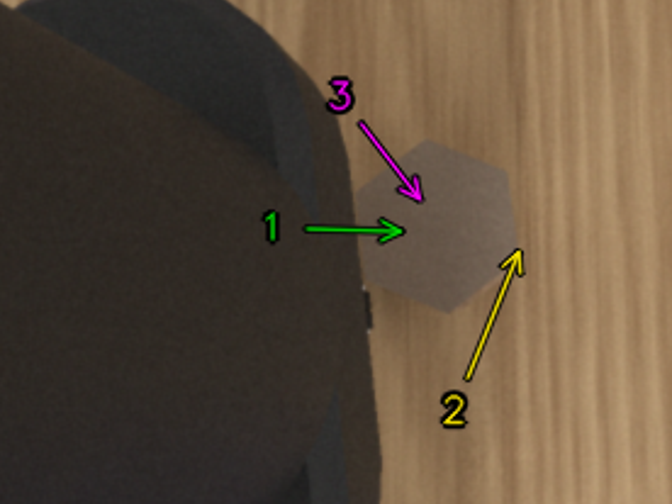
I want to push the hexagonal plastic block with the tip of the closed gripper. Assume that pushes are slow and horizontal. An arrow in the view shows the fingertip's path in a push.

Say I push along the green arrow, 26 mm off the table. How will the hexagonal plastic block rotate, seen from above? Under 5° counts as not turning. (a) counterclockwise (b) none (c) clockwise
b
